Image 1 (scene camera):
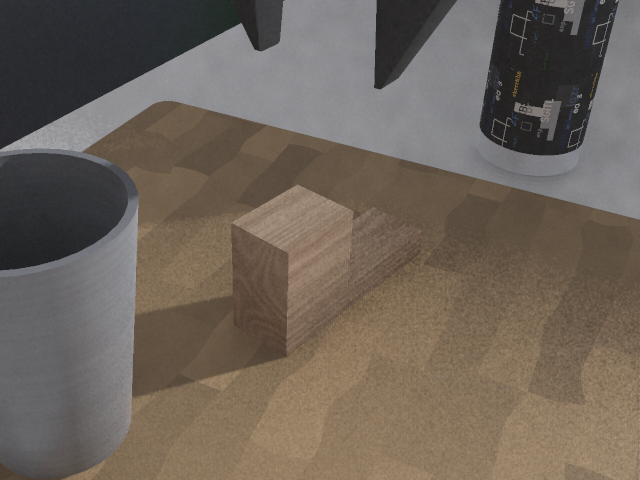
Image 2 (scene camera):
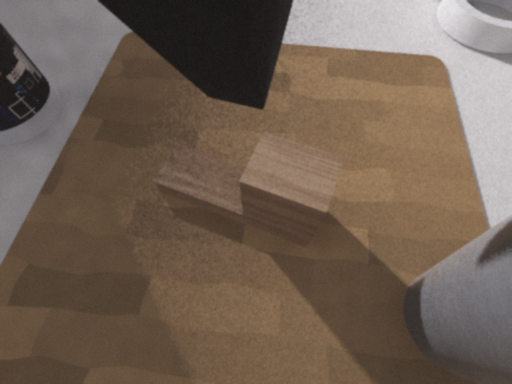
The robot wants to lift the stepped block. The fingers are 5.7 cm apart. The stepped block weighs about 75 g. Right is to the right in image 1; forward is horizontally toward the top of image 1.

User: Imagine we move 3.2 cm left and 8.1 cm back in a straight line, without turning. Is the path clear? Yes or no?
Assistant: Yes
